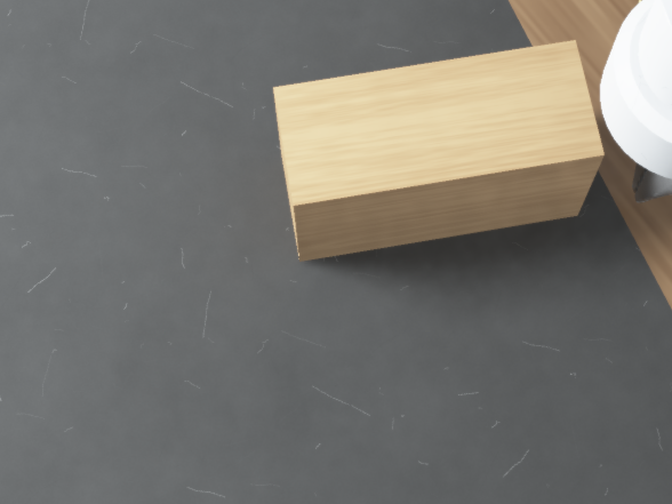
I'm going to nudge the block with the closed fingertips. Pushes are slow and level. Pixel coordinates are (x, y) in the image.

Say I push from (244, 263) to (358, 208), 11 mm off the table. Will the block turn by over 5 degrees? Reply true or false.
false
